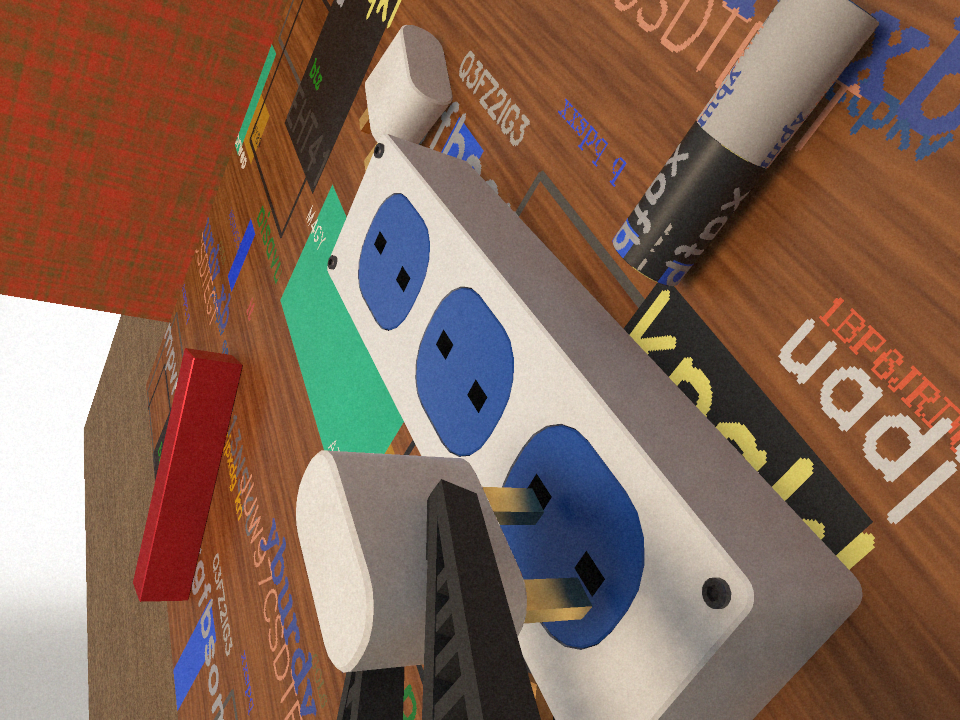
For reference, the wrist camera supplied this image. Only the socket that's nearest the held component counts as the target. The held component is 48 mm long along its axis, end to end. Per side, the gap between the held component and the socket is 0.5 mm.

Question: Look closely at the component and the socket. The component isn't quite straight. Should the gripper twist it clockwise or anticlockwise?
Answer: anticlockwise
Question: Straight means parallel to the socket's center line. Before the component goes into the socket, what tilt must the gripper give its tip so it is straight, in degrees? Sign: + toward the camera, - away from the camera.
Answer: -2°
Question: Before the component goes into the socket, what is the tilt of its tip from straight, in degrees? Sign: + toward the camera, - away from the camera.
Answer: +2°
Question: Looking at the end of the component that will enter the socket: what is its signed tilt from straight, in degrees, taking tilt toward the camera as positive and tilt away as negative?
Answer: 2°
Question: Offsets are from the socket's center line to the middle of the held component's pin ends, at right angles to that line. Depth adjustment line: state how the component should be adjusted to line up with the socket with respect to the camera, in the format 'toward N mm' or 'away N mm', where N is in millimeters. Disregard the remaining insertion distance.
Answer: away 3.0 mm
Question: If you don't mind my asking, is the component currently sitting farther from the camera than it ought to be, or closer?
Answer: closer
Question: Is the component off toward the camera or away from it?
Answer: toward
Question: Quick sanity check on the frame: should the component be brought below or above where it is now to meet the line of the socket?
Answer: Above
